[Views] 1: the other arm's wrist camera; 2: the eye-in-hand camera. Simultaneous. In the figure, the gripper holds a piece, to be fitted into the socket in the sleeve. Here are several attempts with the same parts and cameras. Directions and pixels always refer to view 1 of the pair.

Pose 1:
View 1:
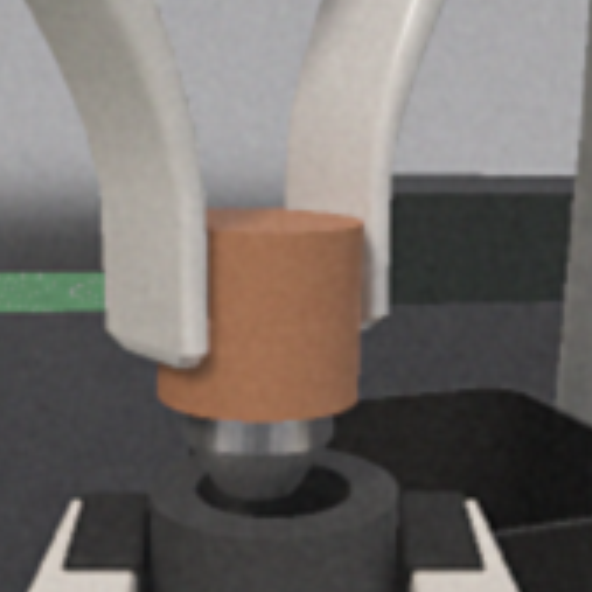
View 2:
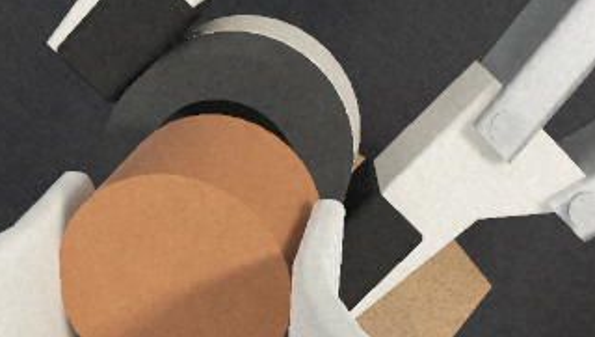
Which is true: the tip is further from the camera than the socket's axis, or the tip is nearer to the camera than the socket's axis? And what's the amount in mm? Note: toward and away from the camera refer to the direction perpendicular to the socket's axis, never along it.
nearer, 1.5 mm

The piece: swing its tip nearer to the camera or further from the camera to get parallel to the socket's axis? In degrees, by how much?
further, 2°

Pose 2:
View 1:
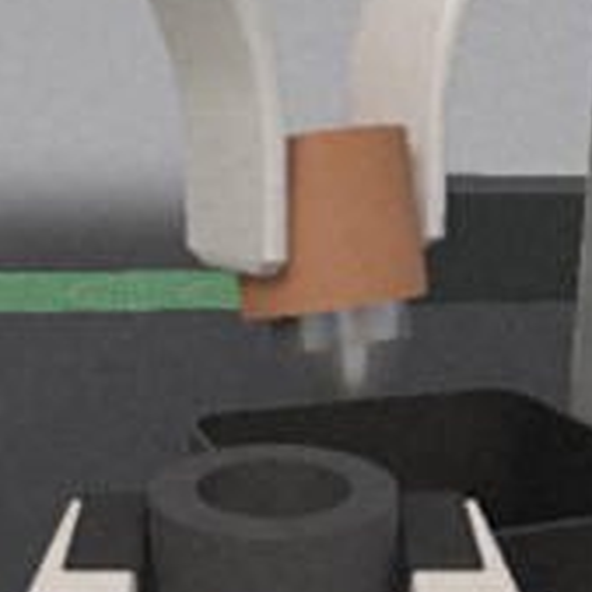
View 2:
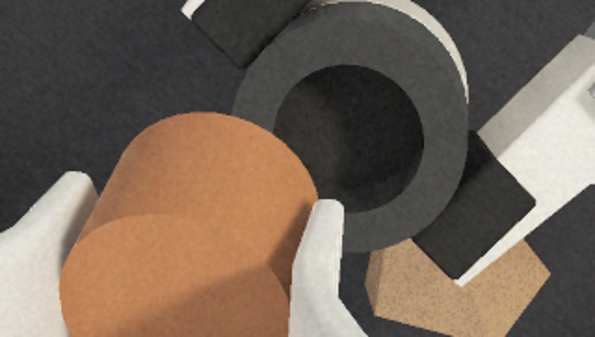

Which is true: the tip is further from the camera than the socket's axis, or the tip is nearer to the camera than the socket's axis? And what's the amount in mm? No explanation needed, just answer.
further, 9.3 mm

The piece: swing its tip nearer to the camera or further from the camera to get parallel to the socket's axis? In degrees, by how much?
further, 10°

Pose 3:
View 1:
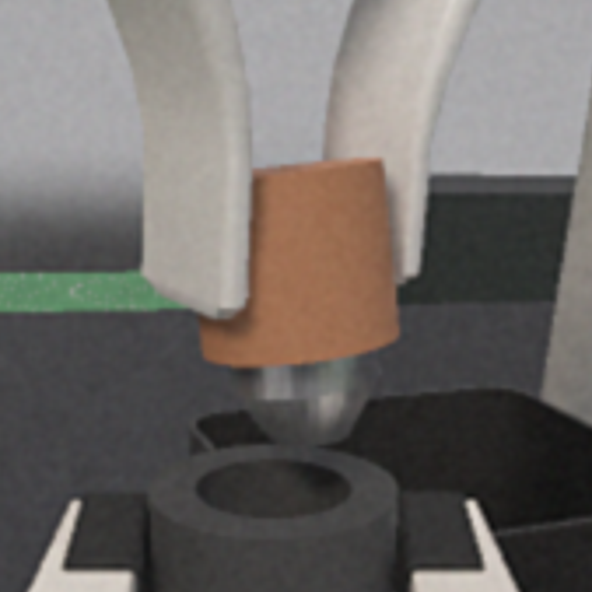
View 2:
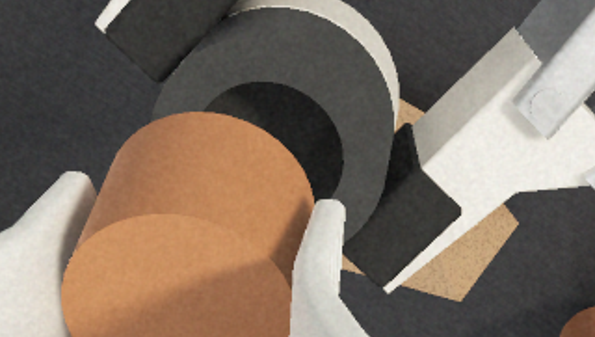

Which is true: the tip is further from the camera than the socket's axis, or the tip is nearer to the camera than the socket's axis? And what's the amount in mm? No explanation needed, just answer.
further, 1.2 mm

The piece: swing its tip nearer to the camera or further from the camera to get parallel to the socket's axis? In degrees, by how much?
further, 3°

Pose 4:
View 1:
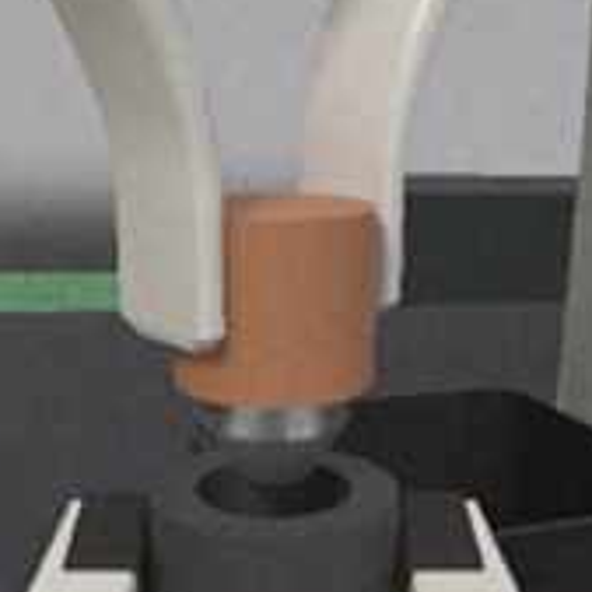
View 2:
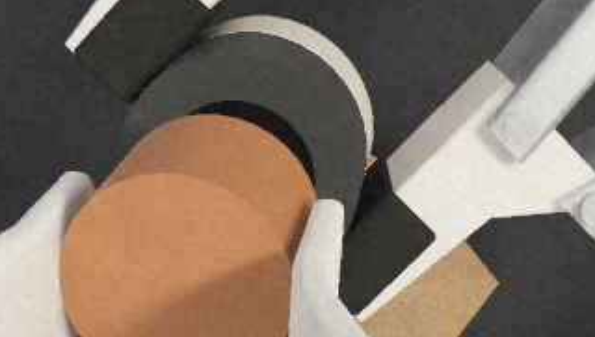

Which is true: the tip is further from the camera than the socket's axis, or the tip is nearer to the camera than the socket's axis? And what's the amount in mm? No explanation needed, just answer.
0.0 mm

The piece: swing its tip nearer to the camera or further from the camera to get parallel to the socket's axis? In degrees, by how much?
0°

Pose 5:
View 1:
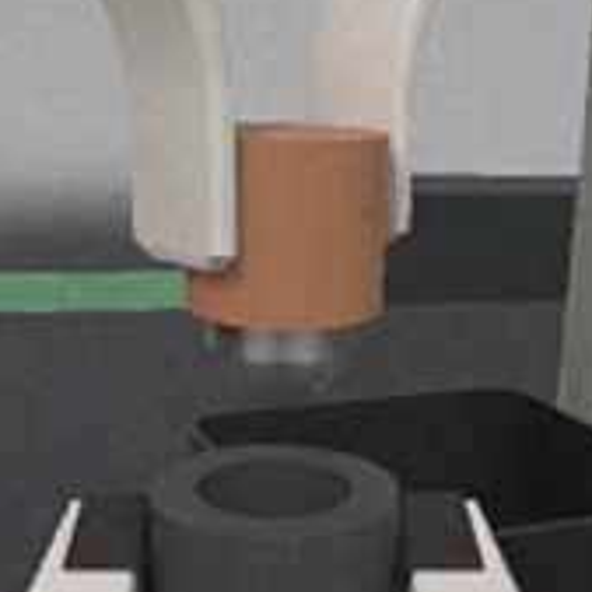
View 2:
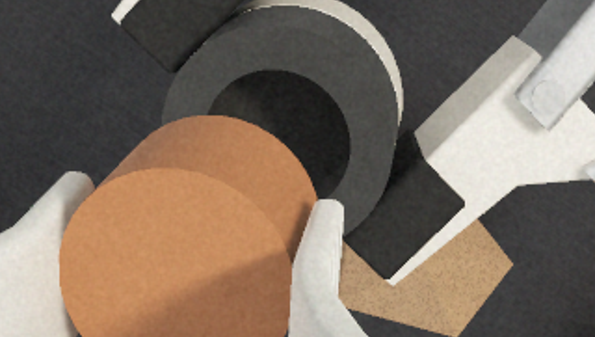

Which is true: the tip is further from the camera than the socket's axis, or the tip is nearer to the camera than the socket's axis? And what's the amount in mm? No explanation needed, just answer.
further, 4.3 mm

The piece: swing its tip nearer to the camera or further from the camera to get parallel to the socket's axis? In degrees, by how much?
nearer, 1°

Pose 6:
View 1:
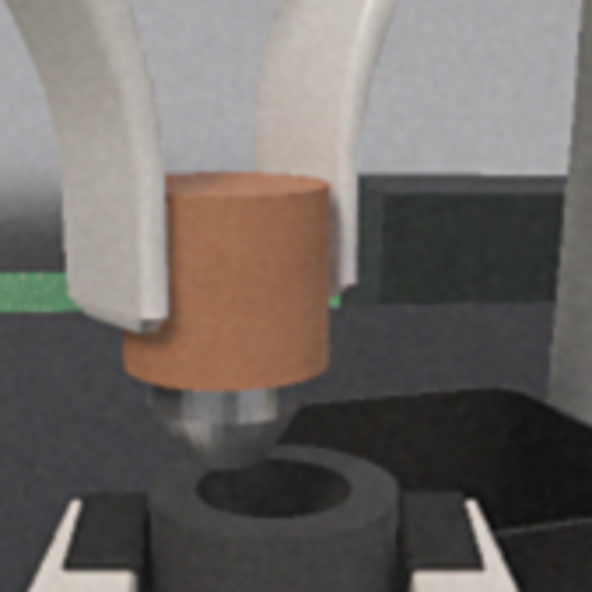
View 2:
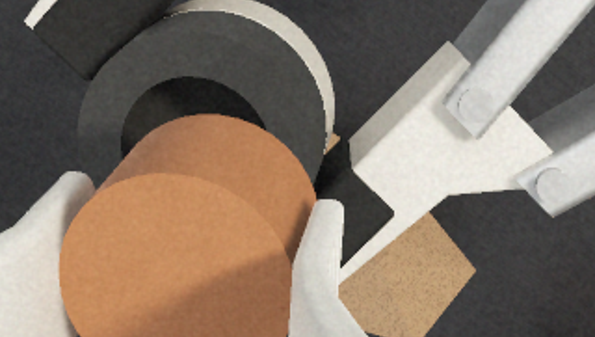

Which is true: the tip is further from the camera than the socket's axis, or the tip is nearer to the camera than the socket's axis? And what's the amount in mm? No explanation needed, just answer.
nearer, 2.5 mm

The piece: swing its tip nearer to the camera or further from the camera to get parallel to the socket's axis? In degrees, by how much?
0°
